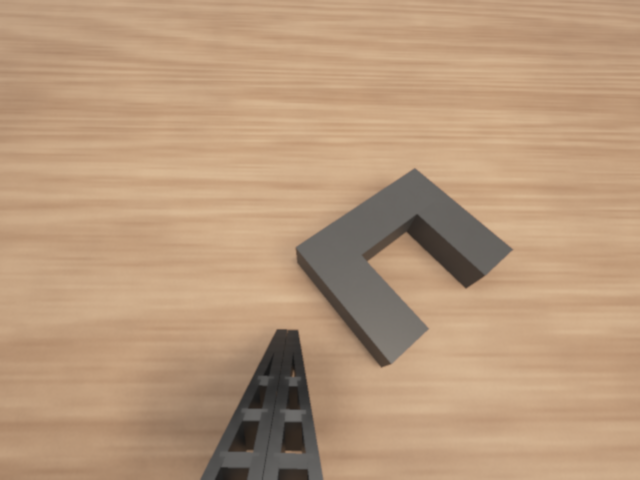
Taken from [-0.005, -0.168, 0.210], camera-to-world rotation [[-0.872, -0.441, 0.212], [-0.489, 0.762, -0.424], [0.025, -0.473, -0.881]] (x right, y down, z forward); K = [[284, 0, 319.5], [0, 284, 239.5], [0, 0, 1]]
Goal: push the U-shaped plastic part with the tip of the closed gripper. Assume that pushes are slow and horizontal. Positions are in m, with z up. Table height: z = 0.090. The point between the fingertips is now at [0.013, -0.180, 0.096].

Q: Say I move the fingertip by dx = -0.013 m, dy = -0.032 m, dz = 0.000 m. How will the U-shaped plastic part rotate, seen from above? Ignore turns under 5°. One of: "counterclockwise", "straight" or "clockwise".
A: straight
